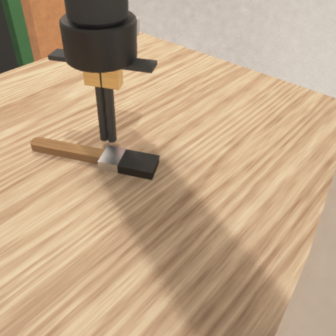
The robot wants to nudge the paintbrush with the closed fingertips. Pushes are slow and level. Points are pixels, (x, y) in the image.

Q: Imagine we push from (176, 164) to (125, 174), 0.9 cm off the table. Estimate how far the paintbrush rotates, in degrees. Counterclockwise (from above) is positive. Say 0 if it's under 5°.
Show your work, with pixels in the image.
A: In the image, it goes mostly left.
The center of mass is at (100, 156).
The push's line passes below the center of mass.
Pushing left, below the center of mass, turns it clockwise.
Answer: -16
